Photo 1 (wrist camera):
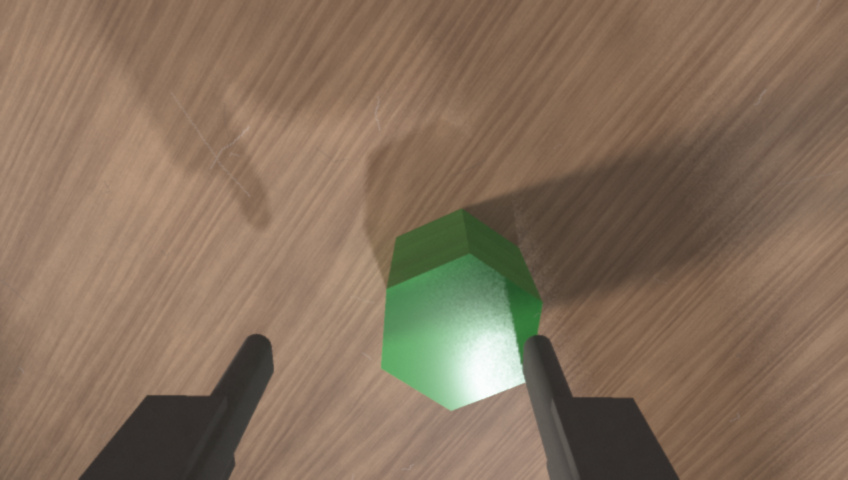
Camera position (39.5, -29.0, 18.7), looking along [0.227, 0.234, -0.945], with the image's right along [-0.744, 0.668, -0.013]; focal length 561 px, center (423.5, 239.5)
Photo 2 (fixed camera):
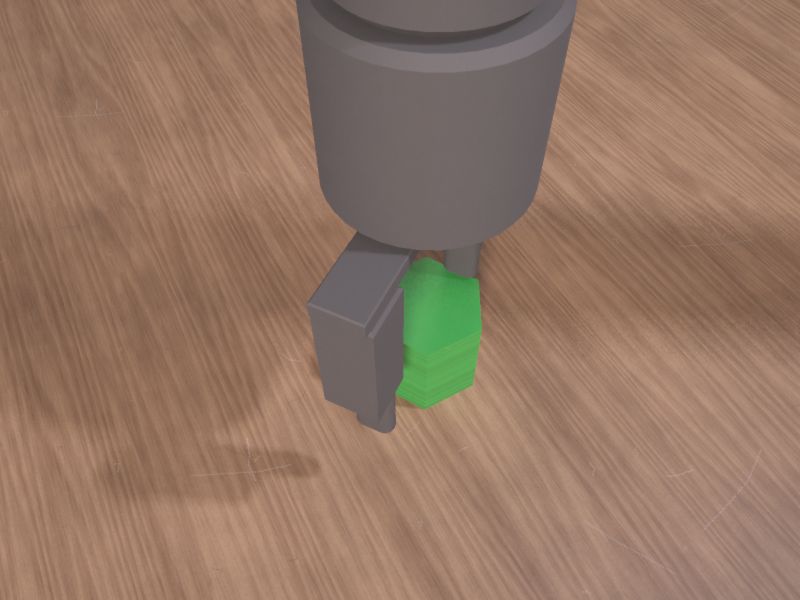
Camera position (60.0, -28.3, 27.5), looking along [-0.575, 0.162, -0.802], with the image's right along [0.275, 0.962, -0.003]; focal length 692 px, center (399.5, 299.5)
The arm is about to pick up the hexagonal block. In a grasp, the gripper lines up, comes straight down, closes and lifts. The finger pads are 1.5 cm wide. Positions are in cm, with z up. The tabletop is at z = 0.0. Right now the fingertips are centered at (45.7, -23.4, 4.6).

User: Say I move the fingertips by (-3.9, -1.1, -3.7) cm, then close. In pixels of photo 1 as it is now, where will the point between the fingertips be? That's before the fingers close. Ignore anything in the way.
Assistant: (468, 203)

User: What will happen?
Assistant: It slips out as the fingers close.

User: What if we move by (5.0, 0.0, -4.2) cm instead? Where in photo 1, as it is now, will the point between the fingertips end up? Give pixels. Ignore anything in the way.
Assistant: (307, 374)
